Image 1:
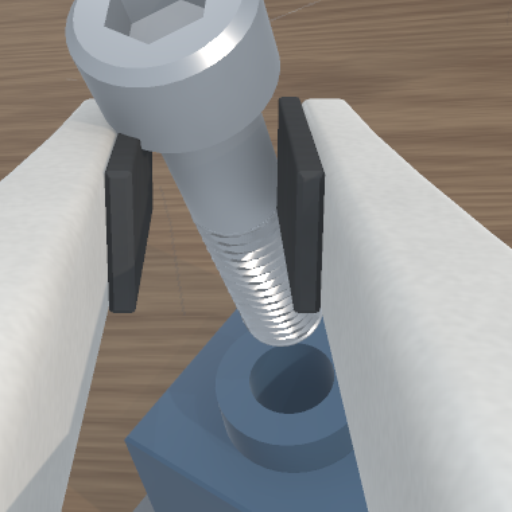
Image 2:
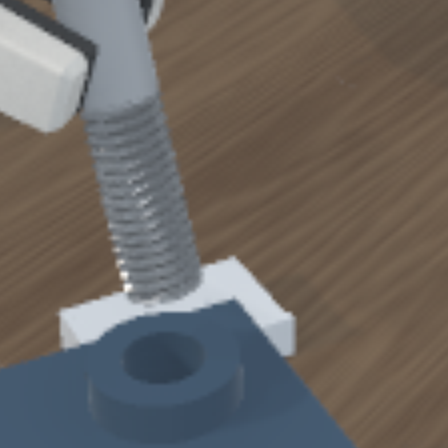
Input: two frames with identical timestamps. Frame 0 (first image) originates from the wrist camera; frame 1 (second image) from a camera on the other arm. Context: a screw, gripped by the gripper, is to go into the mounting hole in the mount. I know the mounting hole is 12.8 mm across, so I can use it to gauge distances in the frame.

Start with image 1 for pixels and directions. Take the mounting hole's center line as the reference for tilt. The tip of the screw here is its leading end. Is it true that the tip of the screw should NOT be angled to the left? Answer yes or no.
no

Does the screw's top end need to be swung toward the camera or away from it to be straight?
The top end needs to be swung away from the camera.

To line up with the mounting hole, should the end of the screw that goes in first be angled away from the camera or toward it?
toward

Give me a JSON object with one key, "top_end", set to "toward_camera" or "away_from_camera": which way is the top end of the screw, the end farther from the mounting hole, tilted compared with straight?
{"top_end": "toward_camera"}

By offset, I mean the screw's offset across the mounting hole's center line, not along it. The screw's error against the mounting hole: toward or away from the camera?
Away

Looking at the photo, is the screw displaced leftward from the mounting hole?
No
